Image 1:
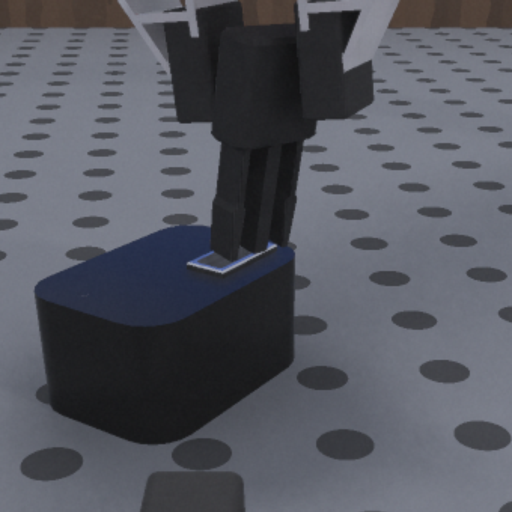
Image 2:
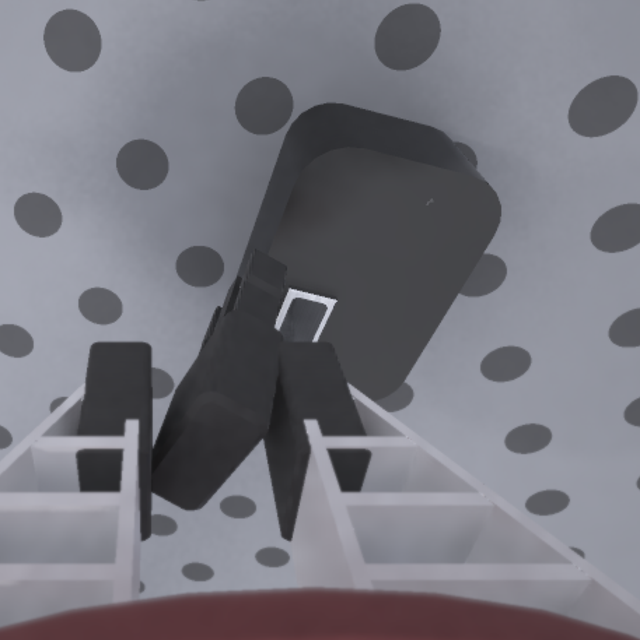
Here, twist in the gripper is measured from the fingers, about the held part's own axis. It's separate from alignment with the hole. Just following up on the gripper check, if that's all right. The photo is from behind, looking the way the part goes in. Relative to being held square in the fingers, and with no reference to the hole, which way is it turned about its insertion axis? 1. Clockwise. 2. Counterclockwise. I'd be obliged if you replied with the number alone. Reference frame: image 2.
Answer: 1

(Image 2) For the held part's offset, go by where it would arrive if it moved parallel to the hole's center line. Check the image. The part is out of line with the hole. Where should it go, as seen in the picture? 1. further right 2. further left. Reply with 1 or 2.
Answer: 1

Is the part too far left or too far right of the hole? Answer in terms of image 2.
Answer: left

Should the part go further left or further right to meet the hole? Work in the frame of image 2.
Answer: right

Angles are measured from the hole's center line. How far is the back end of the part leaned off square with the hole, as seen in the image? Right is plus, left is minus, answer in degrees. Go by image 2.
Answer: -9°

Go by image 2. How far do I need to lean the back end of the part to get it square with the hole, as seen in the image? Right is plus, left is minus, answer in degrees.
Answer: 9°

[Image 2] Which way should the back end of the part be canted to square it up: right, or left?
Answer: It should be canted right.

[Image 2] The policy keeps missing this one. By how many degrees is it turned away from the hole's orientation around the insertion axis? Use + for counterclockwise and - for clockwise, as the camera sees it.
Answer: -12°

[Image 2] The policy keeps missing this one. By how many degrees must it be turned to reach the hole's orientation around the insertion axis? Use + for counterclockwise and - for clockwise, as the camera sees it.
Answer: 12°

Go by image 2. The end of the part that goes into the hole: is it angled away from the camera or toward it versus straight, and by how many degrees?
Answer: Away from the camera, 3°

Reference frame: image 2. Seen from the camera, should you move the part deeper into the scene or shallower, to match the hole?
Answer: Deeper

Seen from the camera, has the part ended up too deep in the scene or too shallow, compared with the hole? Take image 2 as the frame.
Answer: Too shallow
